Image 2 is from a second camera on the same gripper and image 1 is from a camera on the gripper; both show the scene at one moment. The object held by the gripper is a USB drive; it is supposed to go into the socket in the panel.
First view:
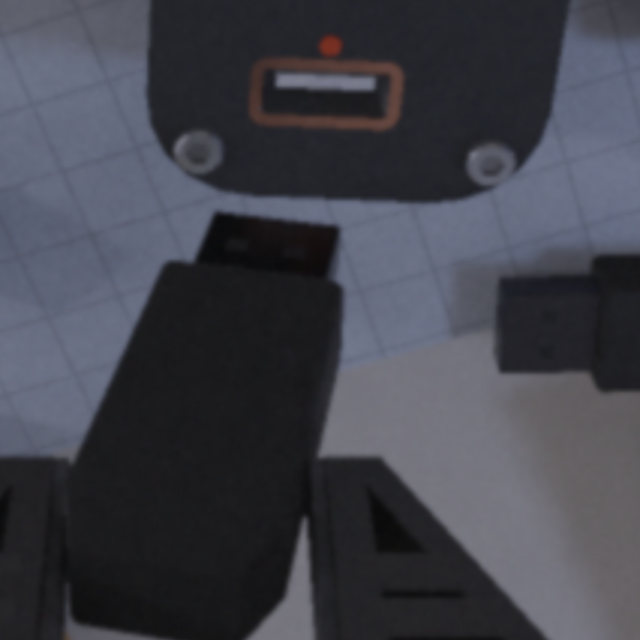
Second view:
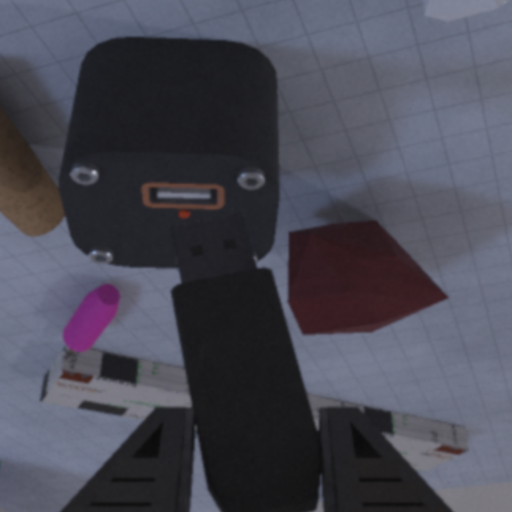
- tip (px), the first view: (276, 237)
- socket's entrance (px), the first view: (325, 93)
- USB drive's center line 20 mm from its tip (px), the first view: (233, 364)
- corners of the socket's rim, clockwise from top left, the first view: (263, 67), (392, 73), (386, 119), (259, 114)
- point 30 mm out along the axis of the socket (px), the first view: (356, 262)
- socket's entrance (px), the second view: (183, 196)
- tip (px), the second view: (207, 226)
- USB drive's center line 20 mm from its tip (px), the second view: (232, 334)
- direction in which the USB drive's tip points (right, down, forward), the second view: [-0.23, -0.78, 0.59]
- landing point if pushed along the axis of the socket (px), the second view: (210, 166)
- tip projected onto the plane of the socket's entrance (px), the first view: (270, 169)
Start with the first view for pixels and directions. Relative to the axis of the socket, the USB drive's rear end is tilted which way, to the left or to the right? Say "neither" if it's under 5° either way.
left
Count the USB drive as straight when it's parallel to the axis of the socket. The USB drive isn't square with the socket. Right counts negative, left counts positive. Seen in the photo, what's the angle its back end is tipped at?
13°
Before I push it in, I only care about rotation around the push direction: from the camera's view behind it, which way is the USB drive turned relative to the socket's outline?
Counterclockwise
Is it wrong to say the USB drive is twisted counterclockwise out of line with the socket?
No
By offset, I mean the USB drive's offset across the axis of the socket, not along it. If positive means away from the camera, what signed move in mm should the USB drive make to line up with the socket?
-8 mm
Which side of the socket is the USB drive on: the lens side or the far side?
the far side
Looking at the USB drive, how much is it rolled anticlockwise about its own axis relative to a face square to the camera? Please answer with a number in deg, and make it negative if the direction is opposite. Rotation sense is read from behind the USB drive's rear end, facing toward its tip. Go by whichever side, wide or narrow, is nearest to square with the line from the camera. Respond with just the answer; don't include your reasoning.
+14
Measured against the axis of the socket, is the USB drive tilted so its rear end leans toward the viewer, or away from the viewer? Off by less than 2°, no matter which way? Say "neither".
toward
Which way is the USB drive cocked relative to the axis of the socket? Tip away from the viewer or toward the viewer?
away
